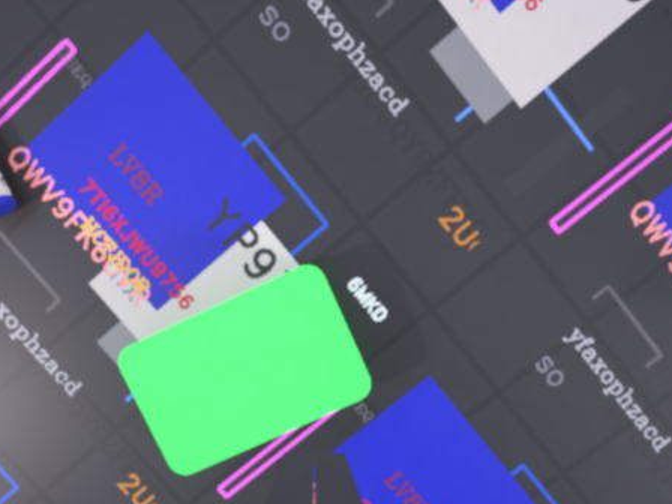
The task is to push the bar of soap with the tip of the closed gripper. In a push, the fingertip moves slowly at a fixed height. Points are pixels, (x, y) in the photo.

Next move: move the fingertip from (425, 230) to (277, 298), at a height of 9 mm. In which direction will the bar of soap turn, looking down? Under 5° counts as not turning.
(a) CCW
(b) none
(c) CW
a

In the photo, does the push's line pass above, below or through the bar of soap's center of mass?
Above it

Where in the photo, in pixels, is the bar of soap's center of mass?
(248, 367)

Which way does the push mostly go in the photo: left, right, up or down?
left
